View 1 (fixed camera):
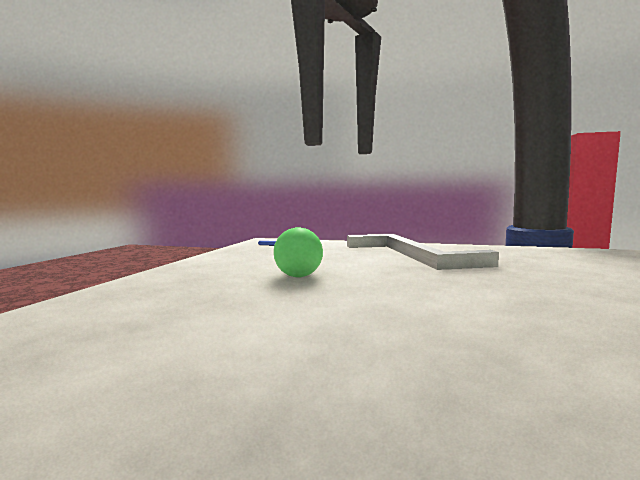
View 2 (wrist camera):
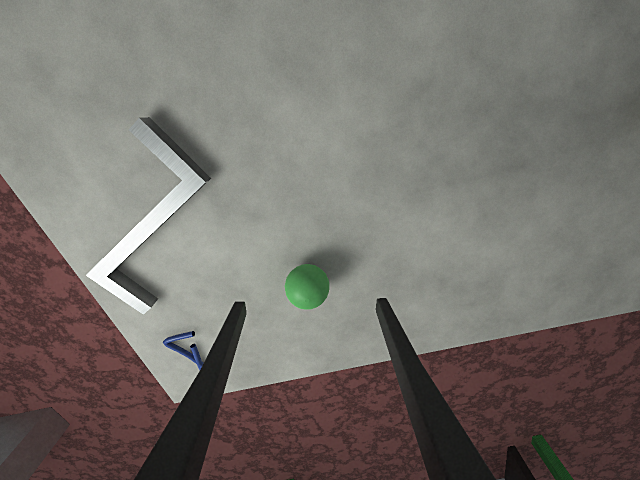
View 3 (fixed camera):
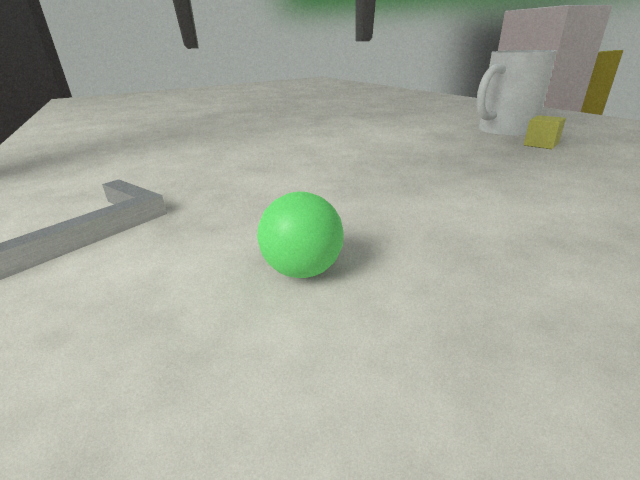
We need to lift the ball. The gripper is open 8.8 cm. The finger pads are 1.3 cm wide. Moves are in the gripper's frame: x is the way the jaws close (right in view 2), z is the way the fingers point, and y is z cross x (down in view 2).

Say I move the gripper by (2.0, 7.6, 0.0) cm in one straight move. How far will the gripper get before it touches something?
All the way

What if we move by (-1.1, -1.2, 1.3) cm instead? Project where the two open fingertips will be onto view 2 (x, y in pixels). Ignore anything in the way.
(232, 281) and (358, 279)

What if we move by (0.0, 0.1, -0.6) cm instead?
(244, 315) and (378, 311)

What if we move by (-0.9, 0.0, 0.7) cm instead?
(234, 301) and (360, 298)

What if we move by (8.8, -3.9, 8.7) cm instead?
(358, 208) and (454, 207)

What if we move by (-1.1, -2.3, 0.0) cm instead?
(224, 279) and (363, 276)

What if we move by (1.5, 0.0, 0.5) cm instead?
(269, 302) and (396, 299)

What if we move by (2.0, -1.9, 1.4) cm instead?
(276, 271) and (402, 269)
